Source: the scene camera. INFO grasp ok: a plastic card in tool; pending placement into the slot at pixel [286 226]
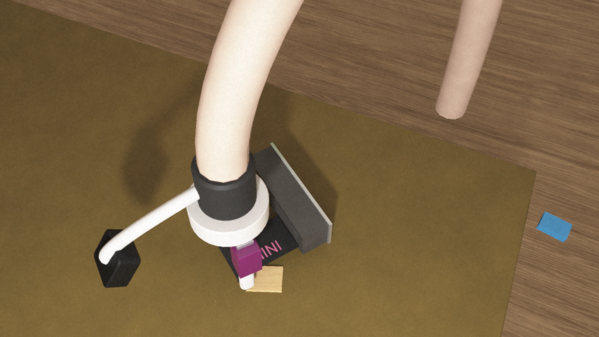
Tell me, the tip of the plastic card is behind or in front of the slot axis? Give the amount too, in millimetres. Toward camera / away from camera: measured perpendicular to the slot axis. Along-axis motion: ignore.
Unclear from this view: probably between 21 mm in front and 2 mm behind. I'd look again from closer, or from another side.
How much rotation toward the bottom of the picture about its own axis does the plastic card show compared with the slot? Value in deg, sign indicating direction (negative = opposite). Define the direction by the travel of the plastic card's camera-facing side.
-1
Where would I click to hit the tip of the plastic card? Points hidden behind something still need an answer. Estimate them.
(287, 230)
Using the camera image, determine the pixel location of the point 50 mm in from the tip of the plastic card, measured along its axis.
(253, 248)
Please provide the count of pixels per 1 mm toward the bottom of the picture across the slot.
0.8
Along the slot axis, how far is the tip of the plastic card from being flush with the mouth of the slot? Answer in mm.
2 mm
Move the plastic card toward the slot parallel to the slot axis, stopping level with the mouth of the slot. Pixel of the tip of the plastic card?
(289, 230)
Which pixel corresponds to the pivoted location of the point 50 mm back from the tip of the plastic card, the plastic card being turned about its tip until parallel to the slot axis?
(253, 248)
